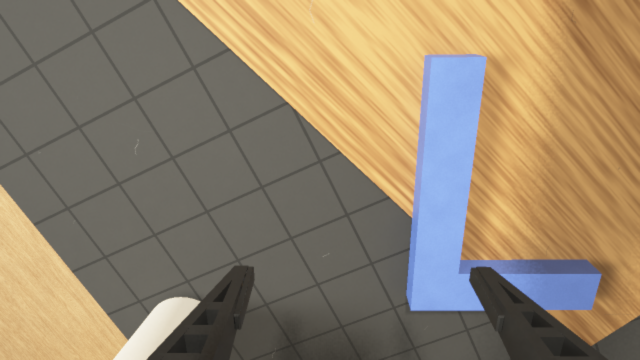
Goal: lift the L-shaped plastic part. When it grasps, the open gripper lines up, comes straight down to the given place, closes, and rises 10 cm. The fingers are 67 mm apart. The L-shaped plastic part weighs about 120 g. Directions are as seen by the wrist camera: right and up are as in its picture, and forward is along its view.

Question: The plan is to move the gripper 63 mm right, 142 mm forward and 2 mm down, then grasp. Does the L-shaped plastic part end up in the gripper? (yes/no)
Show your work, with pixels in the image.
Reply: Open fingertips: [385, 227] and [488, 227]
Their height above the table: 7 mm
Way in: clear.
The fingers overlap it by 10 mm from their tips.
Width at the pads: 29 mm
Once gripped, the pads press on it head-on.
Weight: about 120 g
Center of mass: [470, 228], 21 mm horizontally from the middle of where it's gripped
The pads can hold that.
Answer: yes

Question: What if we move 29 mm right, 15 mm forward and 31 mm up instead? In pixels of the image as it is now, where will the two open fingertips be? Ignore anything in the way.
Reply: [343, 173] and [536, 173]

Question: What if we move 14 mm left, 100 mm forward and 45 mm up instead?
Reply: [257, 150] and [378, 150]

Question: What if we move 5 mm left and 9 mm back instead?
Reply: [231, 279] and [463, 281]

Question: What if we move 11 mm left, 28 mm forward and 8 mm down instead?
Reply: [237, 276] and [413, 277]
